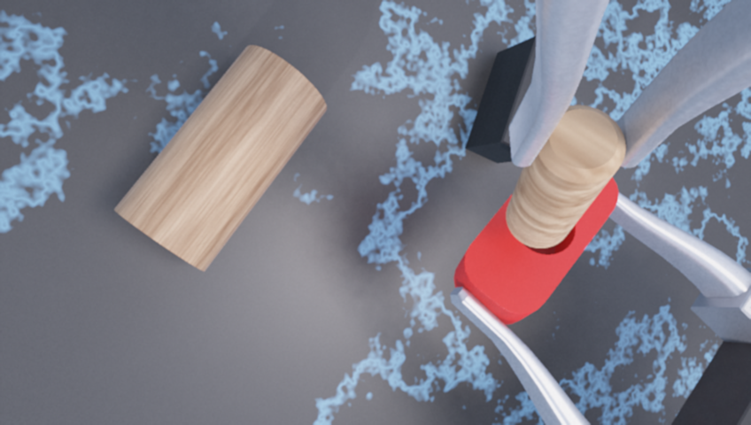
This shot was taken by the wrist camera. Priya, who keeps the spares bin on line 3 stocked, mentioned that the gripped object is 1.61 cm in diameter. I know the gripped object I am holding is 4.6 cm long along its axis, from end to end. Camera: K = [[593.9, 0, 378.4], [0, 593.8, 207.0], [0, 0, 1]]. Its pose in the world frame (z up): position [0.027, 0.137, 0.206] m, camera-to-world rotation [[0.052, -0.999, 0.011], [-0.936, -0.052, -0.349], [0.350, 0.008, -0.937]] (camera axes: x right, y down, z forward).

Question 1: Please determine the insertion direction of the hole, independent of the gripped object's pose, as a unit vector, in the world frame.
[-0.32, -0.32, -0.89]
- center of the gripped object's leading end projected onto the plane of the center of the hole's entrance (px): (526, 231)
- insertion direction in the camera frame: [-0.02, 0.33, 0.94]

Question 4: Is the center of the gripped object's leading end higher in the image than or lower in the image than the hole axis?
lower

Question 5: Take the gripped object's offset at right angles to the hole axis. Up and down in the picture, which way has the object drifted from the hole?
Down

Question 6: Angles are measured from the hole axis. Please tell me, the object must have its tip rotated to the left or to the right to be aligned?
To the left.

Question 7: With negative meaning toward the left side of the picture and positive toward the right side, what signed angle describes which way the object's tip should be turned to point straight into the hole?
-5°

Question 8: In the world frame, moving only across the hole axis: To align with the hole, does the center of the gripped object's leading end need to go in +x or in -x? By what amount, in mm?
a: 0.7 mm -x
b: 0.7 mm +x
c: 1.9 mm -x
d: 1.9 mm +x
d
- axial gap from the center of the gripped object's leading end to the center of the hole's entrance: 10.0 mm

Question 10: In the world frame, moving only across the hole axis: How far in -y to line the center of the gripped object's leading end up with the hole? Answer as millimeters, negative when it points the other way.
4.9

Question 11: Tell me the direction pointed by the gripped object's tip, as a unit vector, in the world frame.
[-0.33, -0.41, -0.85]
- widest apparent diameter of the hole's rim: 63 px
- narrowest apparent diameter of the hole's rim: 56 px
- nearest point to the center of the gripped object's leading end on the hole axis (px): (556, 213)
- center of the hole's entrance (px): (545, 225)
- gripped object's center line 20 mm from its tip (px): (553, 190)
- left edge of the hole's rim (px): (514, 224)
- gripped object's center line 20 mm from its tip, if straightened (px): (561, 191)
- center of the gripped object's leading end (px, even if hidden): (537, 219)
